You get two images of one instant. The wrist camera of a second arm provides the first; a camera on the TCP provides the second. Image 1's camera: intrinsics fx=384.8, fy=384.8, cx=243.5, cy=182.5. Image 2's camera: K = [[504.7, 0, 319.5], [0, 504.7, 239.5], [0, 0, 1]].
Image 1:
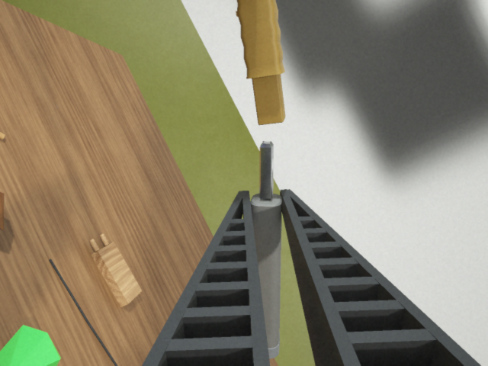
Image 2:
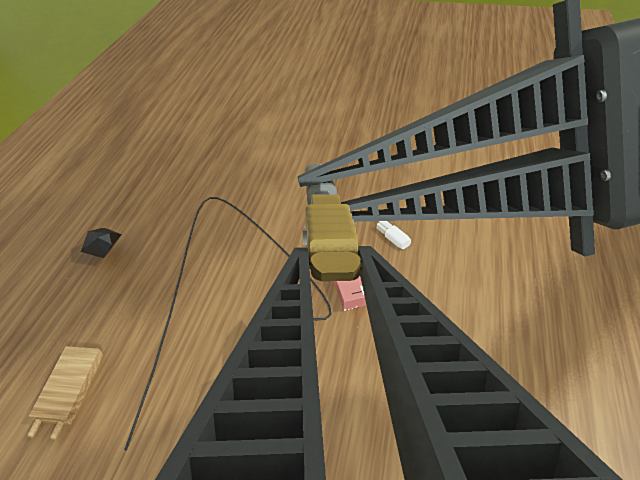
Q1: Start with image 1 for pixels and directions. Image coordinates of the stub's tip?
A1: [266, 142]
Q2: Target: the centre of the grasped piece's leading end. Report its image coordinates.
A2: [272, 121]
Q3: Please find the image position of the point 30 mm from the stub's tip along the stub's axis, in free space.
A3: [267, 54]
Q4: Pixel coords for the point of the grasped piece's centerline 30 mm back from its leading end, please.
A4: [260, 31]
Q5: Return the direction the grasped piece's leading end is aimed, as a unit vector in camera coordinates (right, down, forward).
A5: [0.15, 0.94, 0.29]
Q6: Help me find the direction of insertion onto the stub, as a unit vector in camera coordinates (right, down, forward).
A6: [0.01, 0.95, 0.31]
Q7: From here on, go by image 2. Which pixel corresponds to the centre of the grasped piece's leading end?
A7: [325, 205]
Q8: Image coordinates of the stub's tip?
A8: [324, 206]
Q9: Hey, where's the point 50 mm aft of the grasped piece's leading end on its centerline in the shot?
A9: [334, 262]
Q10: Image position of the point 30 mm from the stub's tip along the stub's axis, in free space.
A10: [328, 224]
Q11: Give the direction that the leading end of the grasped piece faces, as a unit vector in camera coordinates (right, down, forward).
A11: [-0.05, -0.39, 0.92]
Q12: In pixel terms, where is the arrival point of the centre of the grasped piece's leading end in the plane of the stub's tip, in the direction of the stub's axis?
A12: [324, 201]
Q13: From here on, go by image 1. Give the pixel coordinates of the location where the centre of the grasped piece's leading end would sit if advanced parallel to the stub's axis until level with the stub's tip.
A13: [272, 142]
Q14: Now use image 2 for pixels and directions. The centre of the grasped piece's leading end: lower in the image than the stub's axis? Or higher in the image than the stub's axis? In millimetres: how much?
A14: higher, 2 mm
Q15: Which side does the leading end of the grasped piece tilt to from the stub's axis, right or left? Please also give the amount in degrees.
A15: left, 1 degree
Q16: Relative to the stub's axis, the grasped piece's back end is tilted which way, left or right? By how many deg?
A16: right, 1 degree
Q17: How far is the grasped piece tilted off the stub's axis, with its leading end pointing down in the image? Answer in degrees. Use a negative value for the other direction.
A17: -8
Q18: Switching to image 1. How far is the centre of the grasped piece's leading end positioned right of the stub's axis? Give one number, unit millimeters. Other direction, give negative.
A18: +2
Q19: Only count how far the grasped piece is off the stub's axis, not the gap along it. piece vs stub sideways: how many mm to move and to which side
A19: 2 mm, left
